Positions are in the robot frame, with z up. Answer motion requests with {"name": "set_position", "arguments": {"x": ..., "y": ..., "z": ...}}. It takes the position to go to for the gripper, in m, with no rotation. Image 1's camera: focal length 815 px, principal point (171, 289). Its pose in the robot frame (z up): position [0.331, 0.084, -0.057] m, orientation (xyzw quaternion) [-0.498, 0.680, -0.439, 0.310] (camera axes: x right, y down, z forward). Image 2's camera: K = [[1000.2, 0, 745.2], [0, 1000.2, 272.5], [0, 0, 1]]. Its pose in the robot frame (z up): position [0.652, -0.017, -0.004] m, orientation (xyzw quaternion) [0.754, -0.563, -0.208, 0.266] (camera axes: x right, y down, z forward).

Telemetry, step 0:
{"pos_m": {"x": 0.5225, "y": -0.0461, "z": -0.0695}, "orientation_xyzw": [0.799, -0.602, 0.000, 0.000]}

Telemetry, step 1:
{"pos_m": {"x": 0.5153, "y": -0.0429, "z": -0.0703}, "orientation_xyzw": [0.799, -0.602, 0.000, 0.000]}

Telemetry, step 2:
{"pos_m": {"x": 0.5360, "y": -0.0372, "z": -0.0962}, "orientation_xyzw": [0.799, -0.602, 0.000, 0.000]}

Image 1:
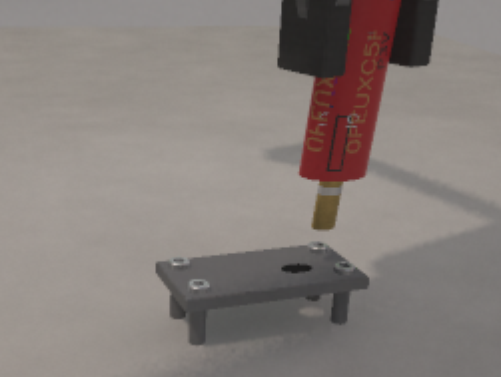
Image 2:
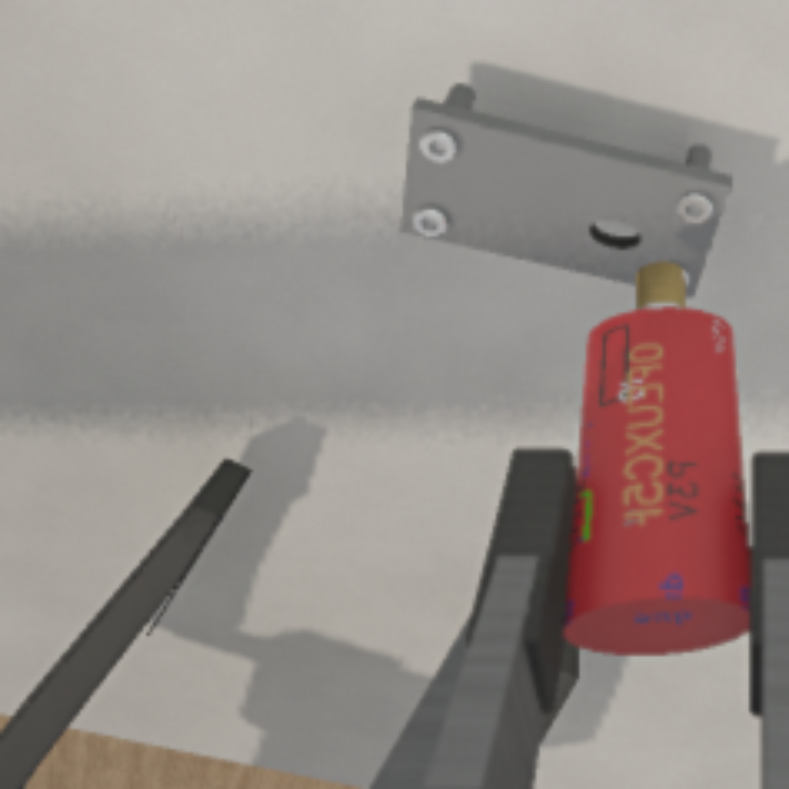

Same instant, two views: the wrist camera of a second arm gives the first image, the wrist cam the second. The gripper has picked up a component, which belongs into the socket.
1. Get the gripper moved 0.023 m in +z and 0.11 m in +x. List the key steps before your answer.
Now at {"x": 0.5360, "y": -0.0372, "z": -0.0962}
Move by {"x": 0.1100, "y": 0.0000, "z": 0.0230}
x: 0.5360 + 0.1100 = 0.6460
y: -0.0372 + 0.0000 = -0.0372
z: -0.0962 + 0.0230 = -0.0732
Final answer: {"name": "set_position", "arguments": {"x": 0.6460, "y": -0.0372, "z": -0.0732}}

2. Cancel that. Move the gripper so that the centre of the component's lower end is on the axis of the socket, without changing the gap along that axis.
{"name": "set_position", "arguments": {"x": 0.5332, "y": -0.0281, "z": -0.0962}}
